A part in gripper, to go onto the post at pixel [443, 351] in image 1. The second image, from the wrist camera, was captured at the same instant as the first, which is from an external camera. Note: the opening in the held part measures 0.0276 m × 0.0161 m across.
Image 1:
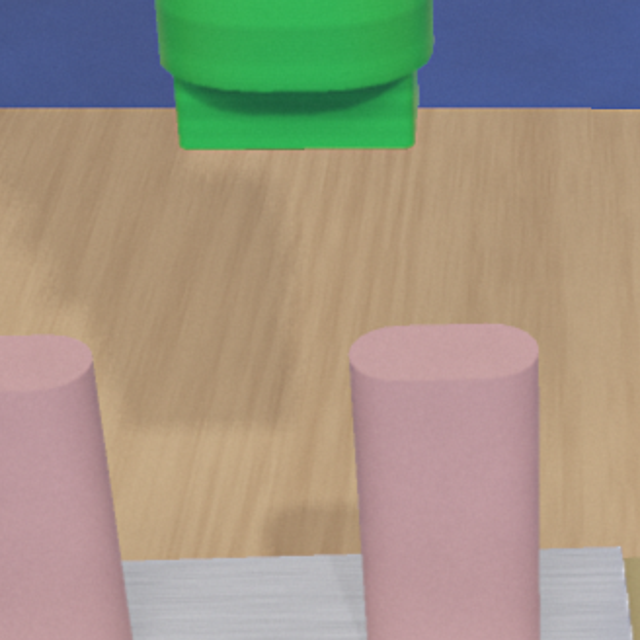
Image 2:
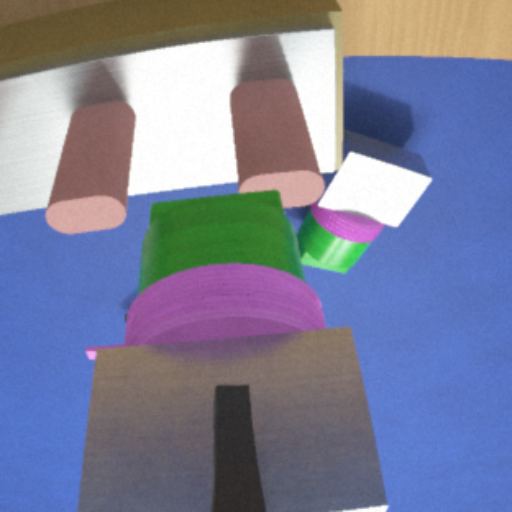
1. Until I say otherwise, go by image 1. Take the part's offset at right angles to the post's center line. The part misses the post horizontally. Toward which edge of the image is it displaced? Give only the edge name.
left
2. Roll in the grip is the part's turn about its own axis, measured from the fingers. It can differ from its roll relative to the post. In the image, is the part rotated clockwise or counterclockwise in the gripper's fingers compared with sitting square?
counterclockwise
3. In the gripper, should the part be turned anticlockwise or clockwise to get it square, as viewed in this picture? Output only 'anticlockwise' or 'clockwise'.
clockwise
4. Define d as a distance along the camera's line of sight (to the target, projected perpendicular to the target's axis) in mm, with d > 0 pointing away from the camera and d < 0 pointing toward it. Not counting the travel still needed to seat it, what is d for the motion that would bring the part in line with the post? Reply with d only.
-15.8
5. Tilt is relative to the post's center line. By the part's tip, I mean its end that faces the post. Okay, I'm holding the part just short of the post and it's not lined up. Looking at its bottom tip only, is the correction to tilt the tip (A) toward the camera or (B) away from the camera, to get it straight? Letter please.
B
